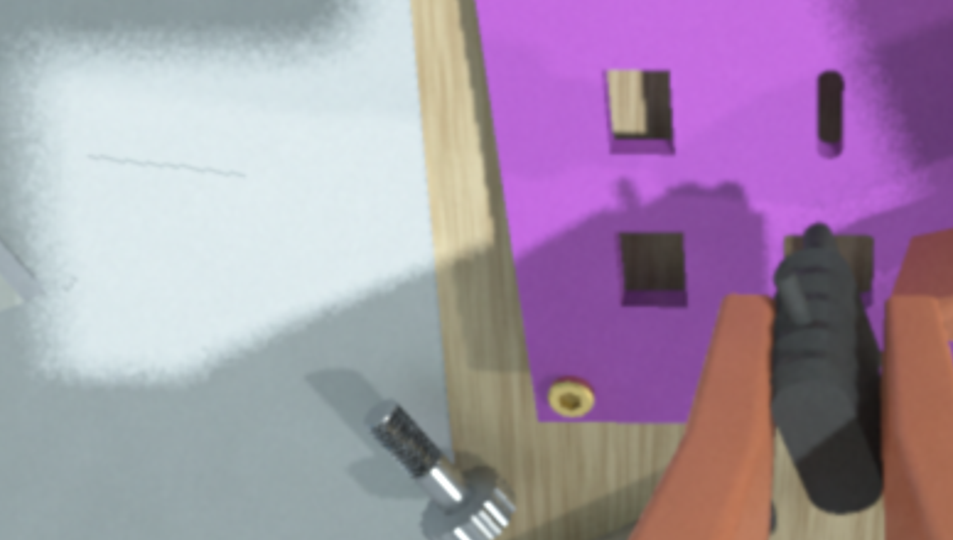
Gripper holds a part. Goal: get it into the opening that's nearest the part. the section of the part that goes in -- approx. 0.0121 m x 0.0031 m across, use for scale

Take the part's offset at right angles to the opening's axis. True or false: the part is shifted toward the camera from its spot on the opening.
False
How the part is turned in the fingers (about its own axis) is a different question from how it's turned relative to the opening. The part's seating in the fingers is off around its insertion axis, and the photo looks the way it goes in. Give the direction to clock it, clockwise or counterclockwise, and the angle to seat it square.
clockwise, 17.9°
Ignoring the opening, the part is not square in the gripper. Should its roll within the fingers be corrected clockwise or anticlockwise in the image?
Clockwise
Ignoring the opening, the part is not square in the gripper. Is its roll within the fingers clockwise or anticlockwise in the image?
Anticlockwise
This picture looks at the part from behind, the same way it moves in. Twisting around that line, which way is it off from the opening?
Counterclockwise.
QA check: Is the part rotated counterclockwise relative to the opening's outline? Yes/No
Yes
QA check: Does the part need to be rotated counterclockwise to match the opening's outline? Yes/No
No
